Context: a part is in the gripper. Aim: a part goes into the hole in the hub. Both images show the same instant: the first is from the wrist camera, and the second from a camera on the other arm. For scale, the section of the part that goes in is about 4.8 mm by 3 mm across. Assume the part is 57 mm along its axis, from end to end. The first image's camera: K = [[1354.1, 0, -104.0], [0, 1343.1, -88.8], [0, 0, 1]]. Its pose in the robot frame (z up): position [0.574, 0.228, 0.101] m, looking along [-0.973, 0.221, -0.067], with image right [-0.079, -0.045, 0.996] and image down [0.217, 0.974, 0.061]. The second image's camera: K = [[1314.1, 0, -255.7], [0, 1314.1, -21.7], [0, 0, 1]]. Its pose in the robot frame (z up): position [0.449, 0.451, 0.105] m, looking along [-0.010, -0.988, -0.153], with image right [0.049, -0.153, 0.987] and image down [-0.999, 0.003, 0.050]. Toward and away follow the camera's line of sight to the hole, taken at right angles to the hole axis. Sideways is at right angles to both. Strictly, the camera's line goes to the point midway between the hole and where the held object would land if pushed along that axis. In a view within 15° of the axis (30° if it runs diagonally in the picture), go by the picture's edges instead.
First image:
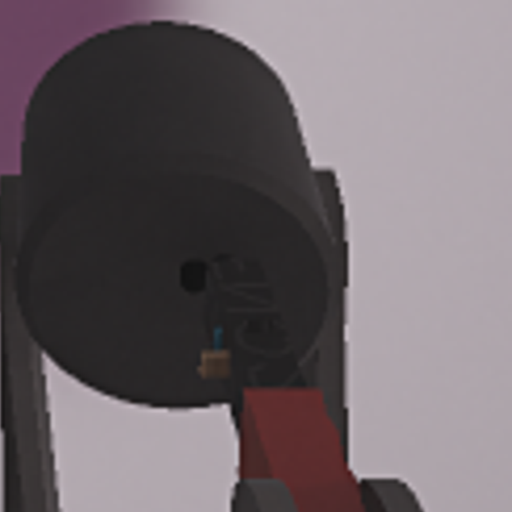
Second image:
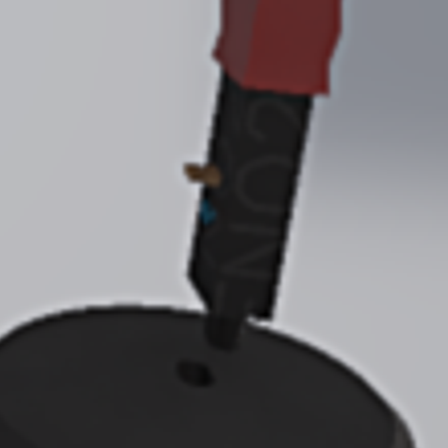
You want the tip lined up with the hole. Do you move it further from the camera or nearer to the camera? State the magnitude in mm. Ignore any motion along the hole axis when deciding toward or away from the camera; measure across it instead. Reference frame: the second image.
nearer, 3.8 mm
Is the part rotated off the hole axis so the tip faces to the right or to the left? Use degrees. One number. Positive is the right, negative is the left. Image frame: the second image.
-6
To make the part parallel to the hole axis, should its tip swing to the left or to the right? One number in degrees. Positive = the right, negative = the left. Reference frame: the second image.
6
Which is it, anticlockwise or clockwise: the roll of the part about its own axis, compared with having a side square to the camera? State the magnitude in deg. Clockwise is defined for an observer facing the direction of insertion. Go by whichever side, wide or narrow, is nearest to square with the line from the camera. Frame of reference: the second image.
Can't tell exactly from this view: probably between 11° anticlockwise and 50° anticlockwise. A closer look or another angle would help.
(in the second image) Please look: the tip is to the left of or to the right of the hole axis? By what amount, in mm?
right, 2.3 mm
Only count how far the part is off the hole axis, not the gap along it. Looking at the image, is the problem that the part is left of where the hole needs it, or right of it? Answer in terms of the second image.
It's right of it.
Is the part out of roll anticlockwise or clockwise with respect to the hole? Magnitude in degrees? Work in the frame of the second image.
Can't tell exactly from this view: somewhere between 26° clockwise and 6° anticlockwise. A closer look or another angle would help.
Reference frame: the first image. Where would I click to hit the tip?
[223, 268]
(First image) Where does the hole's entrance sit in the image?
[194, 276]
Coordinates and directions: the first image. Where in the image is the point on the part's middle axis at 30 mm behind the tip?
[282, 442]
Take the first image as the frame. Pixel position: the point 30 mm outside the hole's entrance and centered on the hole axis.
[218, 449]
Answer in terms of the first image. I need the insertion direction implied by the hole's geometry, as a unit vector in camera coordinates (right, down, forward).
[0.11, -0.39, 0.91]
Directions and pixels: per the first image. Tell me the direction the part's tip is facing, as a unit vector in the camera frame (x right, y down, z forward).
[0.01, -0.38, 0.92]
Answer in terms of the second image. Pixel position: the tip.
[220, 341]
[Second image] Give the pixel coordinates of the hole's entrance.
[194, 373]
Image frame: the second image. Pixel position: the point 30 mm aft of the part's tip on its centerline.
[269, 60]
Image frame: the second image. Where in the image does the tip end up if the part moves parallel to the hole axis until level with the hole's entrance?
[218, 360]
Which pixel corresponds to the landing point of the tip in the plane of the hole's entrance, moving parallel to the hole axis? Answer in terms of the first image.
[221, 257]
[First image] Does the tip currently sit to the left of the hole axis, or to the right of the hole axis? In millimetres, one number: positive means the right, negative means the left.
3.7
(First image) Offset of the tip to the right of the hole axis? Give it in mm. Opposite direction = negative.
3.7
